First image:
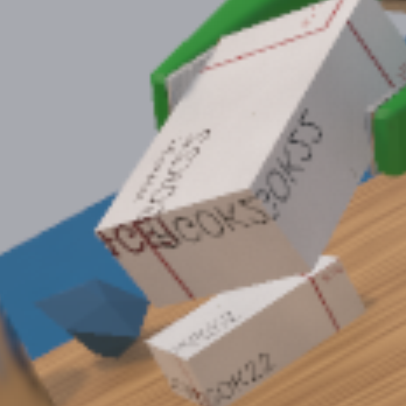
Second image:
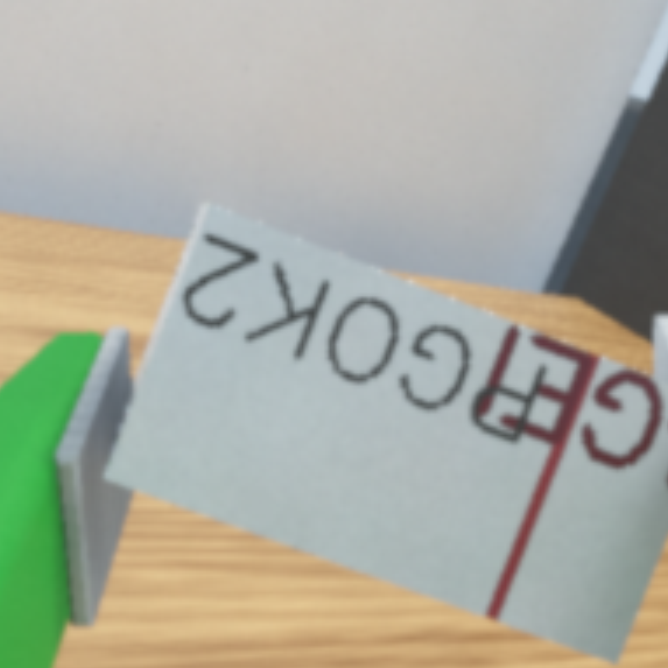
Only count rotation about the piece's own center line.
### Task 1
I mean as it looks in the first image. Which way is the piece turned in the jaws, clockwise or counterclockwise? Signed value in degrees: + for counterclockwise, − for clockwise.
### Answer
+23

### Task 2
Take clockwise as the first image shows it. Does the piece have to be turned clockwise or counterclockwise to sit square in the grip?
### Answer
clockwise

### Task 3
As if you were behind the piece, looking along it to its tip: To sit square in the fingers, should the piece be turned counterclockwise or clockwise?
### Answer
counterclockwise
